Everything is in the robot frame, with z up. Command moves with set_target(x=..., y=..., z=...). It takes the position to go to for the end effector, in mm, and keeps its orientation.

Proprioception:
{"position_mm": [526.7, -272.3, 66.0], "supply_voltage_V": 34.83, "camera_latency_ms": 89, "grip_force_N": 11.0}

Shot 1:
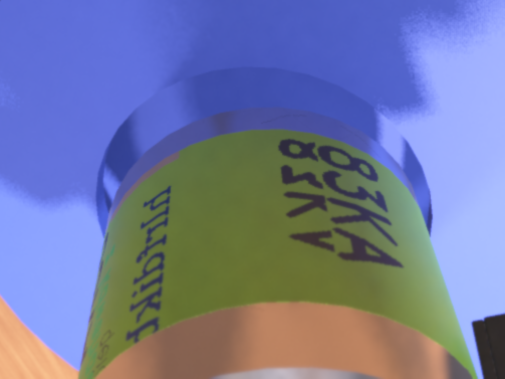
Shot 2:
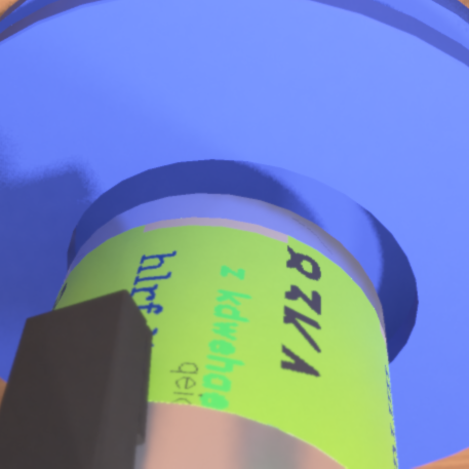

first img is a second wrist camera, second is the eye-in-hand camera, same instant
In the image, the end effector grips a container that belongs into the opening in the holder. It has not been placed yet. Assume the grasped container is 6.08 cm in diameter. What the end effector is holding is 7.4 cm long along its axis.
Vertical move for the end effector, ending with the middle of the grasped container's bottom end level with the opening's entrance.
set_target(x=526.7, y=-272.3, z=58.1)
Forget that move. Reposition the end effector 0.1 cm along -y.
set_target(x=526.7, y=-273.3, z=66.0)
